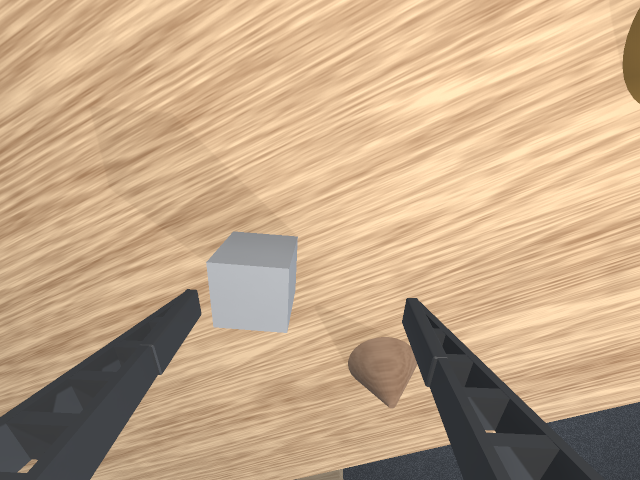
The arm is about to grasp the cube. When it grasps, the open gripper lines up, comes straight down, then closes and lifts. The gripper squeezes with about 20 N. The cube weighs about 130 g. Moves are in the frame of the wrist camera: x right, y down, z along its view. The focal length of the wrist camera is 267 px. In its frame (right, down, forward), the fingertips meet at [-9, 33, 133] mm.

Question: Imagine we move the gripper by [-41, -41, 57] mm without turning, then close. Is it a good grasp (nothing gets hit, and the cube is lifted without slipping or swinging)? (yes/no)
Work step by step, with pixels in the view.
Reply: Open fingertips: [177, 225] and [320, 230]
Their height above the table: 22 mm
Way in: clear.
Between the pads: nothing. They close 6 mm to the side of it.
Answer: no

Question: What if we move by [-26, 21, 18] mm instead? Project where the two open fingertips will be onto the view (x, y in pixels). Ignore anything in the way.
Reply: [168, 331] and [348, 338]

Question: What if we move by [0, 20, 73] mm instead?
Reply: [242, 306] and [374, 311]

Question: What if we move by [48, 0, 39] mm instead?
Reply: [301, 288] and [459, 294]

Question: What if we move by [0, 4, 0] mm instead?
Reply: [200, 309] and [403, 317]
